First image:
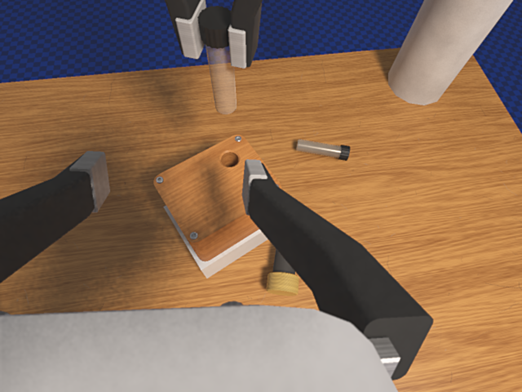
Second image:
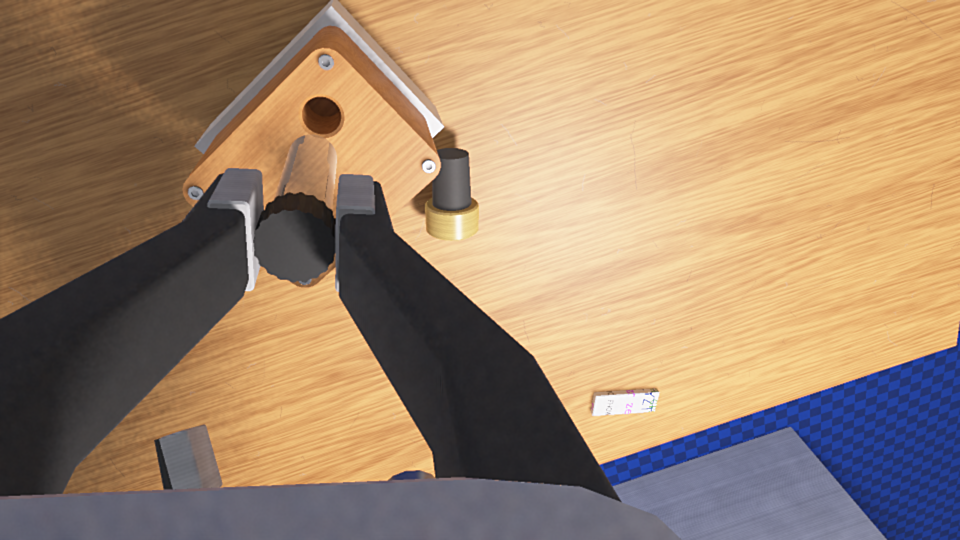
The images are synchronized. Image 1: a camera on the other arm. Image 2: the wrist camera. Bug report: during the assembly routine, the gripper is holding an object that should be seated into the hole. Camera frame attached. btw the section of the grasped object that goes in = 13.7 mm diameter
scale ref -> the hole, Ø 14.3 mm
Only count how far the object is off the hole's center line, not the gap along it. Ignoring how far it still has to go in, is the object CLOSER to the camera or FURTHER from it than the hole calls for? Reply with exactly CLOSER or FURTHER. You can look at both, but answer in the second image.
CLOSER
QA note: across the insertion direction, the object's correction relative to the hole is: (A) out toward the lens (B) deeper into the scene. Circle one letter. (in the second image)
B
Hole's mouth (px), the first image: (229, 158)
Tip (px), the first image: (226, 106)
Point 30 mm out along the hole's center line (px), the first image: (226, 135)
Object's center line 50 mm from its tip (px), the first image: (218, 36)
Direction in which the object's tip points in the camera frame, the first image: [-0.04, 0.41, 0.91]
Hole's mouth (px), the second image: (321, 116)
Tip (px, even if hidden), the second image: (313, 156)
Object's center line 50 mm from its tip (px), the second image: (298, 228)
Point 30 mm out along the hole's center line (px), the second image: (316, 140)
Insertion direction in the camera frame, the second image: [-0.16, -0.48, 0.86]
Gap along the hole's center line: 55.8 mm
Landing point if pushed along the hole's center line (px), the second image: (322, 107)
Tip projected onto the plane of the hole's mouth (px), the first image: (231, 155)
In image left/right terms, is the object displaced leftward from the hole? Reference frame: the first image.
No
